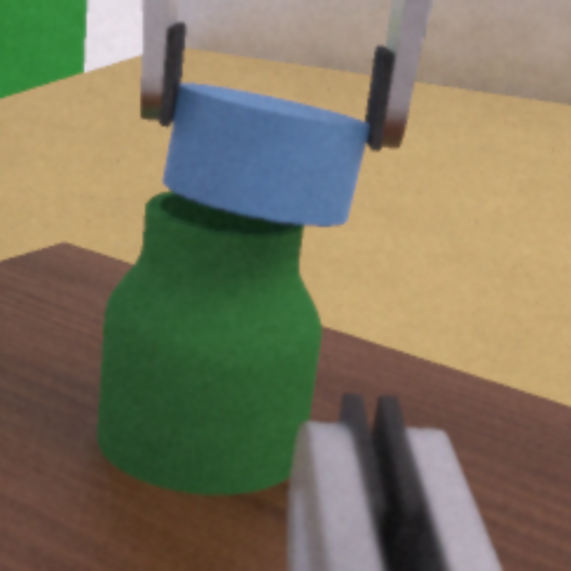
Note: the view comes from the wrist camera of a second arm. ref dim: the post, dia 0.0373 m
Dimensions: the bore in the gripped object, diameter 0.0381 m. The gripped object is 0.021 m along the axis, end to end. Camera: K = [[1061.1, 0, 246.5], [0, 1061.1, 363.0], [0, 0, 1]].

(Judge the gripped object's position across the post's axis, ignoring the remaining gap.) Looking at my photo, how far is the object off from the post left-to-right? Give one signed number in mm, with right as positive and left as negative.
+6 mm

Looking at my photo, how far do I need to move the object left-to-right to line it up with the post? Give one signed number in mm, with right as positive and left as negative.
-6 mm

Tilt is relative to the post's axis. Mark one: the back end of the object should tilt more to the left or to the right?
left

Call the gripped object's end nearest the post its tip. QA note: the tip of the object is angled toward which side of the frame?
Left

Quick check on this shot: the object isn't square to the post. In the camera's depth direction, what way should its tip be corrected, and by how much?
Away from the camera, 5.6°

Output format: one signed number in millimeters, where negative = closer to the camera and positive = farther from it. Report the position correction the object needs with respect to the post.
11
